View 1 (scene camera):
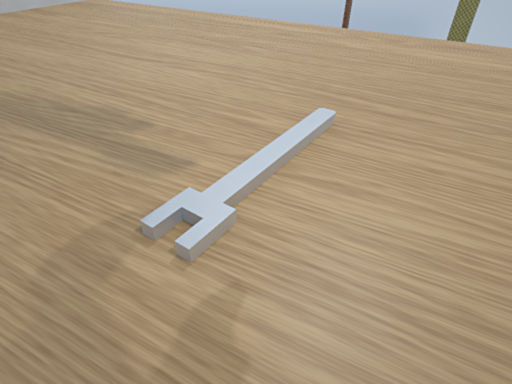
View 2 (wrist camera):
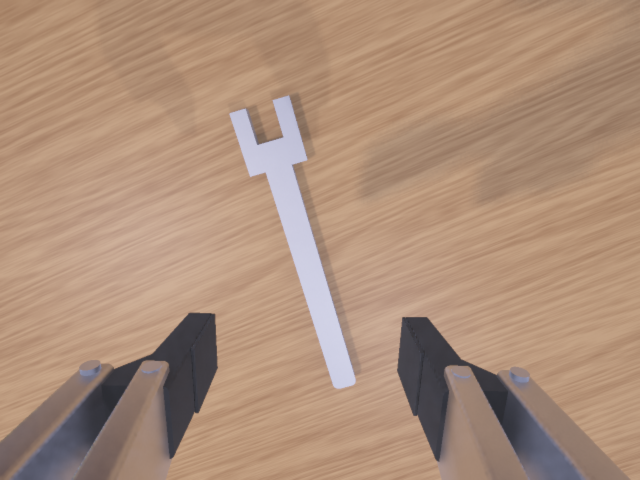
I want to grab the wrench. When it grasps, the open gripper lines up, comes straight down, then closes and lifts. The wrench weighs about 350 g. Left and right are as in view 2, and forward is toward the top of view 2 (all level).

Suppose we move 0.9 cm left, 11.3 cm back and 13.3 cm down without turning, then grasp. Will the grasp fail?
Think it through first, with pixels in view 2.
Open fingertips: (259, 381) and (341, 382)
Their height above the table: 0.3 cm
Way in: a finger hits the wrench at (343, 387).
Answer: Yes

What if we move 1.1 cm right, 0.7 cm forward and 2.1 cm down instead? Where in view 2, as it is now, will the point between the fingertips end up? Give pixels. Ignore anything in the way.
(337, 299)

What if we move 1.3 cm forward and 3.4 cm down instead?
(309, 275)
